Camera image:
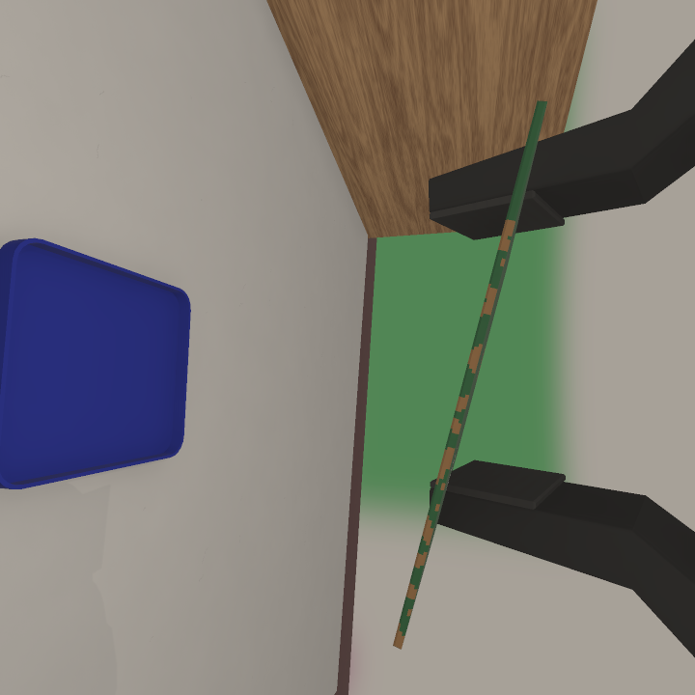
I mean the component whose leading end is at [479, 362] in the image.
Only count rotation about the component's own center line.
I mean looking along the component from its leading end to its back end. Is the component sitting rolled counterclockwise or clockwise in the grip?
counterclockwise
